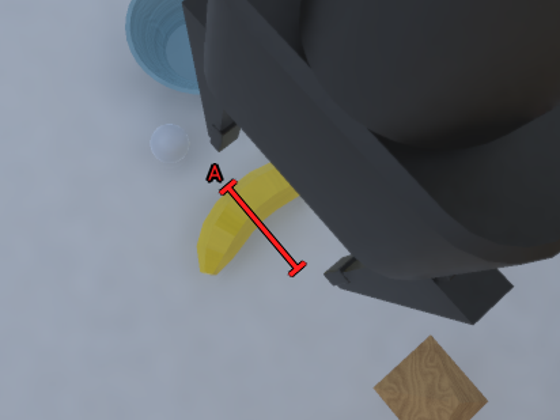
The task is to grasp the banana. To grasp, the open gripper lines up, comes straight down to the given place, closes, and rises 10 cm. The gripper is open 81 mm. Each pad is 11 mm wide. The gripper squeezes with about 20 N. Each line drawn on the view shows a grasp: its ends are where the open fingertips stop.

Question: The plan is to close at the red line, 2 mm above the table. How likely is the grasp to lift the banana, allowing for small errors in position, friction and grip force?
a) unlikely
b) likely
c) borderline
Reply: b
